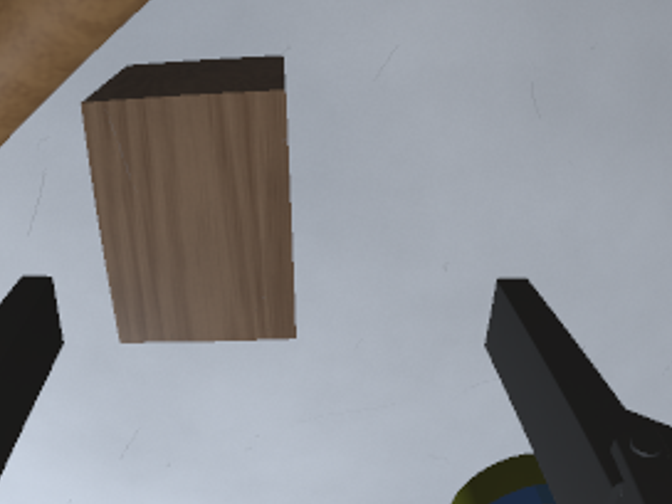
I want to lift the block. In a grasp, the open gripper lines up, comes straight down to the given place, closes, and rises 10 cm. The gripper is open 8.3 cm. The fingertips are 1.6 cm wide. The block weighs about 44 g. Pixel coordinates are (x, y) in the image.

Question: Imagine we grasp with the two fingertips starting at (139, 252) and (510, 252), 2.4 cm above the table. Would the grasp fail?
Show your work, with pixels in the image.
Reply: Way in: a finger hits the block at (115, 317).
Answer: Yes
